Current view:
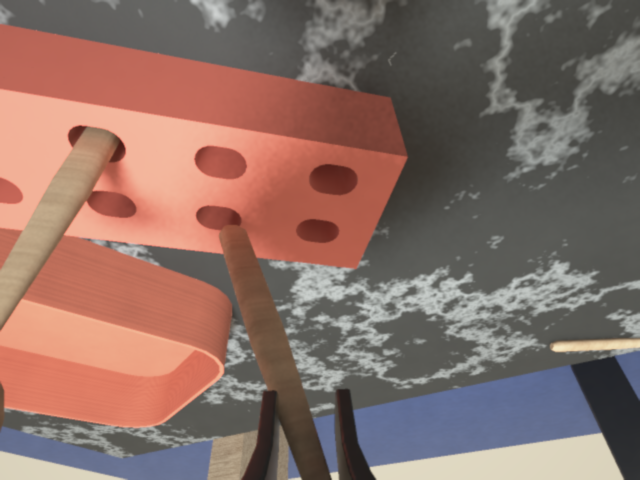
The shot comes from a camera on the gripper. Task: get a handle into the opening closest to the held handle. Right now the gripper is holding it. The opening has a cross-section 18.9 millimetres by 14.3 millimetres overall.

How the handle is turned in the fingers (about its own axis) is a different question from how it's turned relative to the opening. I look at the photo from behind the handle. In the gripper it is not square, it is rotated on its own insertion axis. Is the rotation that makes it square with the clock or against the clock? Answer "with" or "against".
against

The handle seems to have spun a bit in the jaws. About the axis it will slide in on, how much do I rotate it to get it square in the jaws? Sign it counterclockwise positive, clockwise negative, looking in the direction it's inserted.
13°

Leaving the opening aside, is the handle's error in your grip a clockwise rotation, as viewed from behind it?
Yes

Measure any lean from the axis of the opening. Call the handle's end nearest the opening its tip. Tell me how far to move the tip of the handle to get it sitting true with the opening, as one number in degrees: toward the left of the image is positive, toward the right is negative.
-17°

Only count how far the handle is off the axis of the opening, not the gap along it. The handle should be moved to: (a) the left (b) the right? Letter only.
a

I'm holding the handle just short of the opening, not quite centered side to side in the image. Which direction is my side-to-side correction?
Leftward.

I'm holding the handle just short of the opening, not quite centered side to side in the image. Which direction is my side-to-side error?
Rightward.

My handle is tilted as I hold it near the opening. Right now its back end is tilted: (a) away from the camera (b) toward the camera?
b
